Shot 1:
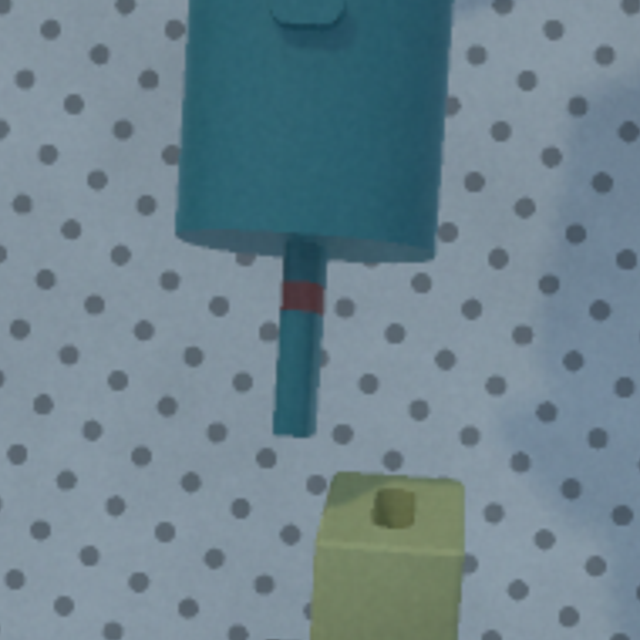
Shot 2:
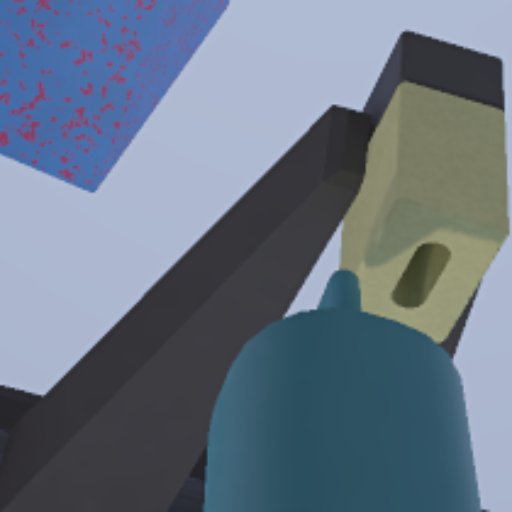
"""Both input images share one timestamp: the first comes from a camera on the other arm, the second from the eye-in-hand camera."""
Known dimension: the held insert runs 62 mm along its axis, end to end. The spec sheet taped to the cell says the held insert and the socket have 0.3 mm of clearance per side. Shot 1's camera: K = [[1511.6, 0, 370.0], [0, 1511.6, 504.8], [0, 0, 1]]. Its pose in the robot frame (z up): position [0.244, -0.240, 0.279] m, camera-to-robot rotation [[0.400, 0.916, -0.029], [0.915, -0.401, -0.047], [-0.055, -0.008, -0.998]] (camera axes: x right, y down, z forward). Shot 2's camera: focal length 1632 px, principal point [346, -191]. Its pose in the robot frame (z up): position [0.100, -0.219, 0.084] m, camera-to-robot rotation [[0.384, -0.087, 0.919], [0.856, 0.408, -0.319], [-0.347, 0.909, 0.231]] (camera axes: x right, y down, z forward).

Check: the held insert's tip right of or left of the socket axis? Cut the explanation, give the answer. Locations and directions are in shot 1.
left
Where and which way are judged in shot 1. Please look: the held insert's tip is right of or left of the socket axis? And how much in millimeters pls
left, 8.3 mm
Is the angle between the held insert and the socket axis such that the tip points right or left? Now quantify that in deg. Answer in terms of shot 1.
left, 0.8°
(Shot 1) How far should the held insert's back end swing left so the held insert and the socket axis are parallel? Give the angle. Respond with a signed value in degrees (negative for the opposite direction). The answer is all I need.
0.8
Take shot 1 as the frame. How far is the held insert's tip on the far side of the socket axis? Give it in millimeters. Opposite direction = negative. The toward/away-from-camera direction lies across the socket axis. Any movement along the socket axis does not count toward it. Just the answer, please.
-0.4
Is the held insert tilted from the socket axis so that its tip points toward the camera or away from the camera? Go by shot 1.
toward
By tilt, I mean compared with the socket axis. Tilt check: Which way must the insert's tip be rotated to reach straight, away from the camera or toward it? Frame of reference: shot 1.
The tip must be rotated 15.0° away from the camera.
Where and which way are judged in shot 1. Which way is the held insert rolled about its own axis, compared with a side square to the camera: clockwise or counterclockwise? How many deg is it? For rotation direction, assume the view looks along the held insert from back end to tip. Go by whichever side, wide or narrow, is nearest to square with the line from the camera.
clockwise, 5.8°
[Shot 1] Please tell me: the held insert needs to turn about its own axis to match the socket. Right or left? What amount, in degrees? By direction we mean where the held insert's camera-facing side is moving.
right, 0.7°
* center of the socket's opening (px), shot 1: [394, 507]
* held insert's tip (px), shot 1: [294, 435]
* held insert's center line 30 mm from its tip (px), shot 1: [320, 48]
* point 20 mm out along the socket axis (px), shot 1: [411, 260]
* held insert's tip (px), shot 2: [332, 308]
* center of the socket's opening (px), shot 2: [420, 275]
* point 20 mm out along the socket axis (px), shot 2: [417, 463]
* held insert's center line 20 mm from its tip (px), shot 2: [338, 464]
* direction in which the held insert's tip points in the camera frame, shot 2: [-0.03, -0.34, 0.94]
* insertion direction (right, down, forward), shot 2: [0.05, -0.56, 0.83]
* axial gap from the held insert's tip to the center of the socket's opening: 5.7 mm
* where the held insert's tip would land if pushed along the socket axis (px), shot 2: [335, 259]
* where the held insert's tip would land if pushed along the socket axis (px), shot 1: [291, 503]
